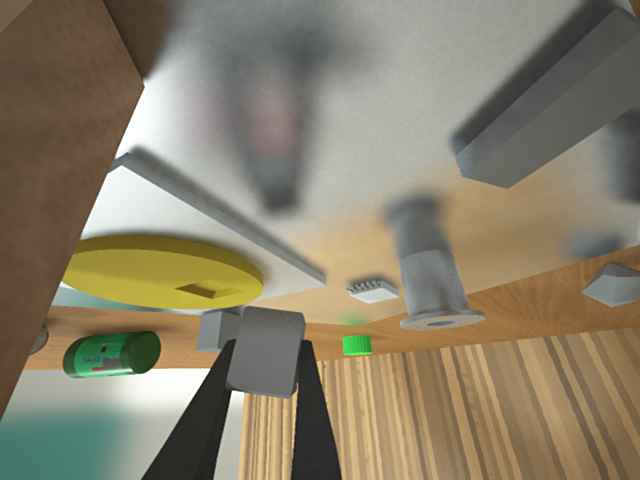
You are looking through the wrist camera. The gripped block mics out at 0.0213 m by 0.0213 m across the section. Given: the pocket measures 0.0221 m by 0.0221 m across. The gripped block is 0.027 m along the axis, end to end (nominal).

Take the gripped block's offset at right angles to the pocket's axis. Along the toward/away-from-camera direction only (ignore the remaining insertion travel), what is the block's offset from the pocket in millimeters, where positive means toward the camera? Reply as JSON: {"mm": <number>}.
{"mm": 25.8}

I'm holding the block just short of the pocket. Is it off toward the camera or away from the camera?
It's off toward the camera.

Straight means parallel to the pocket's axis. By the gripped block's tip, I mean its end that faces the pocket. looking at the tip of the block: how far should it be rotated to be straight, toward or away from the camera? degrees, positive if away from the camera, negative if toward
+5°

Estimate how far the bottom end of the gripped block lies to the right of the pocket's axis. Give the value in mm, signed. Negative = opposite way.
+28.9

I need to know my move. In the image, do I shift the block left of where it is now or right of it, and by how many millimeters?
Left of it, 28.9 mm

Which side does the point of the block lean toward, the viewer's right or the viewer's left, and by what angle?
The viewer's right, 9°

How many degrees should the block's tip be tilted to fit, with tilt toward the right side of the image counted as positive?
-9°

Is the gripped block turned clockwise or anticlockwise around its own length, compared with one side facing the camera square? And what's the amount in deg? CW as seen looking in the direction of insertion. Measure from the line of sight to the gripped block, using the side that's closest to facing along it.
anticlockwise, 10 degrees

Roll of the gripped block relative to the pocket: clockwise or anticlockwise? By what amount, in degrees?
clockwise, 28 degrees

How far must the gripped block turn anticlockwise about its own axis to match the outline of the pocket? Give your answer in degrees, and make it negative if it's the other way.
+28
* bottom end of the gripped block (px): [278, 314]
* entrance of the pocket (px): [210, 290]
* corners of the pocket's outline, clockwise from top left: [173, 288], [208, 279], [244, 291], [211, 299]
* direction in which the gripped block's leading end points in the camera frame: [0.12, -0.89, 0.43]

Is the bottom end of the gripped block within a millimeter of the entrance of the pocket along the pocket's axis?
no
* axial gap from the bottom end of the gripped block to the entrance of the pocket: 16.4 mm
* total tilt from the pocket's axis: 10 degrees
